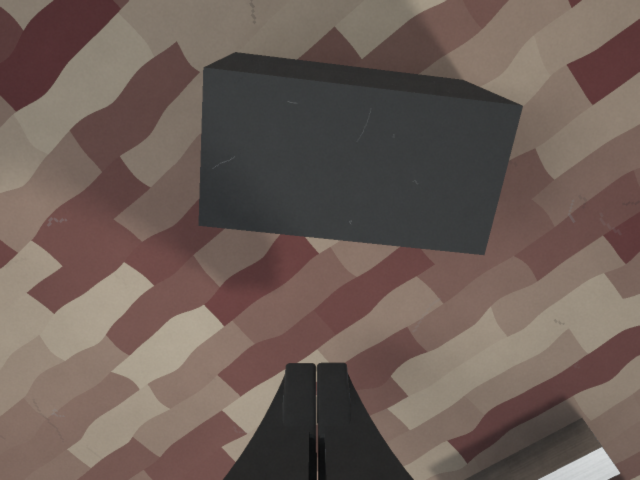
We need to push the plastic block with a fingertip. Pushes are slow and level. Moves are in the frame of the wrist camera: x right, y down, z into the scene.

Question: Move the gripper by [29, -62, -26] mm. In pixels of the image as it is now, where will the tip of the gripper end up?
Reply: [443, 143]

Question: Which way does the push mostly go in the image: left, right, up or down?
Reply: up

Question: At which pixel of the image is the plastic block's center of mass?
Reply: [347, 143]

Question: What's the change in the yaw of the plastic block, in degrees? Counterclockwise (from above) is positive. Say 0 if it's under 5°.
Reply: 43

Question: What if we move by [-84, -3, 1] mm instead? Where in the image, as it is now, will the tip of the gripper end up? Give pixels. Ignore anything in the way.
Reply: [11, 376]

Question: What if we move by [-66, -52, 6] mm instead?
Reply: [83, 199]

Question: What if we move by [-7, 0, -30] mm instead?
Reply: [282, 422]
